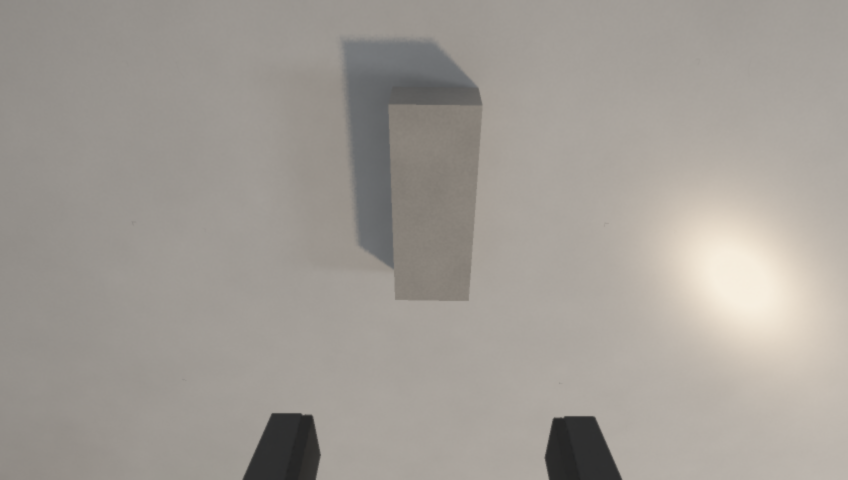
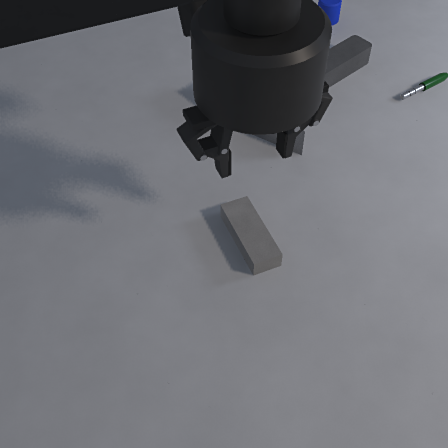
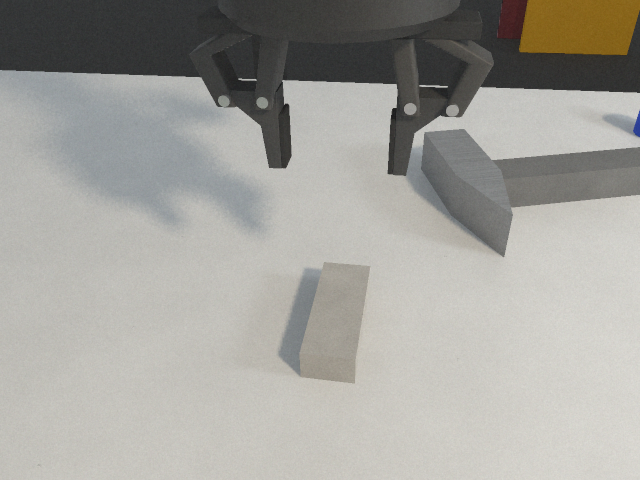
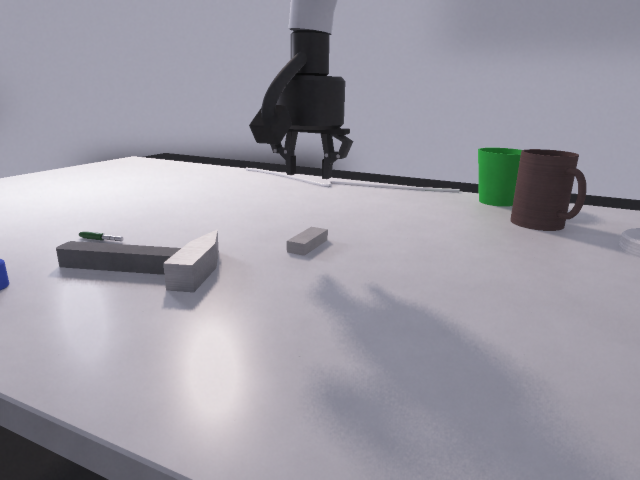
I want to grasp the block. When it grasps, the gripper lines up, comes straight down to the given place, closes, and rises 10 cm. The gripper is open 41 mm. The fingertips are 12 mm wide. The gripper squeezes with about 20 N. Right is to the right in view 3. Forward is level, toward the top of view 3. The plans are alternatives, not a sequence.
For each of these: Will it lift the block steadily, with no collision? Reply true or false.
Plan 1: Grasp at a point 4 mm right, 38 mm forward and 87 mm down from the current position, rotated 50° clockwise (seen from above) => false
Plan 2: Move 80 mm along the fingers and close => true
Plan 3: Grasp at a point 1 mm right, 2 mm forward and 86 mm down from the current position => true
